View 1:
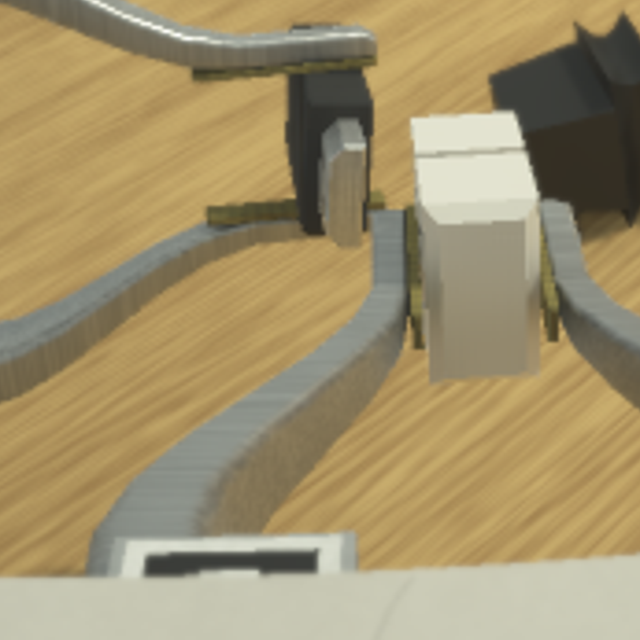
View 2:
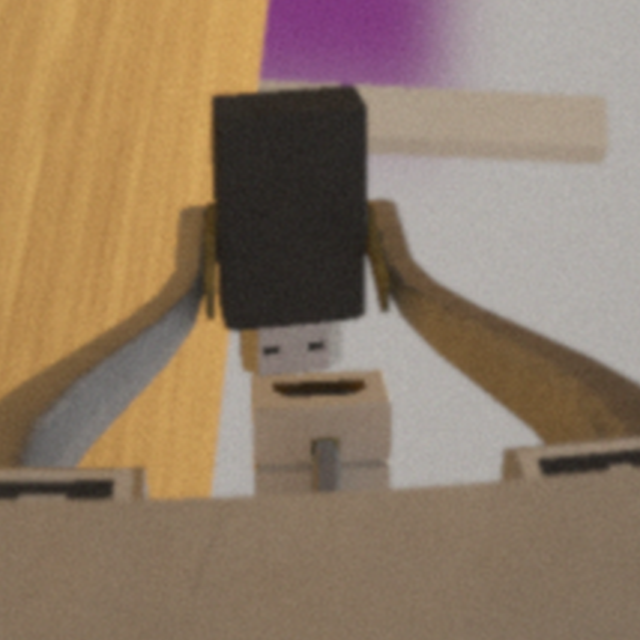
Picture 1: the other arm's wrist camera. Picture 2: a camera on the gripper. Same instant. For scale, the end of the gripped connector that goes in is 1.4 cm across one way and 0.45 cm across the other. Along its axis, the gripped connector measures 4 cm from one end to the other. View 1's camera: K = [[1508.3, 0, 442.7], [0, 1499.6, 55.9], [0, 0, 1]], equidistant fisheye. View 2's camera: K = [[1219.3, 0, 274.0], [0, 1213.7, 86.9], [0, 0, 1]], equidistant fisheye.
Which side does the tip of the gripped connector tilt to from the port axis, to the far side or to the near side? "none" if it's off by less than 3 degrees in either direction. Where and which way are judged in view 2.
far side

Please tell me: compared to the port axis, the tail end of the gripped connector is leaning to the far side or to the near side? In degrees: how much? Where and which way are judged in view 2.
near side, 6 degrees

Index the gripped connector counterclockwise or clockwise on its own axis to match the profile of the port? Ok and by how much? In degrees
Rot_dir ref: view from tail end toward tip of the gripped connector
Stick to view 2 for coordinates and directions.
clockwise, 6 degrees

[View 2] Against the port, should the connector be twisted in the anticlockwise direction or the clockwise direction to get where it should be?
clockwise

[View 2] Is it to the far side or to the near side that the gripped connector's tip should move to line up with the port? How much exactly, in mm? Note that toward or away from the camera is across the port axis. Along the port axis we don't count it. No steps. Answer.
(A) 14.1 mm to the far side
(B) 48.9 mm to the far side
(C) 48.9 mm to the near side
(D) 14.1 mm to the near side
A

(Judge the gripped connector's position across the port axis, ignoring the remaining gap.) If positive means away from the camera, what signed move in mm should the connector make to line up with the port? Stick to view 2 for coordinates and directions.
+14.1 mm
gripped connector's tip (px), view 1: [345, 199]
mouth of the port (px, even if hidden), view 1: [465, 197]
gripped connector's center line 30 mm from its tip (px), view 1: [322, 109]
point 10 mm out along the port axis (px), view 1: [458, 161]
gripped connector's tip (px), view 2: [292, 365]
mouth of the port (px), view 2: [319, 388]
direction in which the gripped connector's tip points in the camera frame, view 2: [0.02, 0.93, 0.36]
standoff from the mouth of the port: 11.7 mm
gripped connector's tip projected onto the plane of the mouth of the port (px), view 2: [293, 435]
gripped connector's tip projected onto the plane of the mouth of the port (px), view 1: [346, 242]
